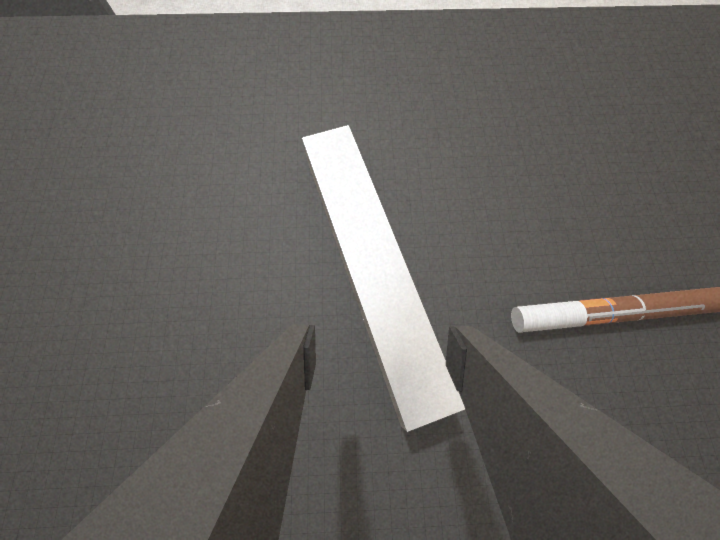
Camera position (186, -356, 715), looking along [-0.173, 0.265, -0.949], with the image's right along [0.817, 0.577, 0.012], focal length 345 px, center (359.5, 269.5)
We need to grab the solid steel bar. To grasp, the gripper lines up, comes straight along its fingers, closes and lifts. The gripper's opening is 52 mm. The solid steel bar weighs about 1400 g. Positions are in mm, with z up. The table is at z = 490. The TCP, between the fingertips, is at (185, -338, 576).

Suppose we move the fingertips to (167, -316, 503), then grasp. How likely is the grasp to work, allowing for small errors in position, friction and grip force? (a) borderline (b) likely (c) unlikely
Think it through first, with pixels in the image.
Open fingertips: (326, 311) and (410, 312)
Their height above the table: 13 mm
Way in: a finger hits the solid steel bar at (418, 342).
Answer: c

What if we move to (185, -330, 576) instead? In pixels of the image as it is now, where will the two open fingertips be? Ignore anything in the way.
(327, 327) and (457, 329)

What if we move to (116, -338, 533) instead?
(223, 278) and (318, 279)

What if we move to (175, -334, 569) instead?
(303, 324) and (426, 325)

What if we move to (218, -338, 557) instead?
(380, 394) and (501, 395)
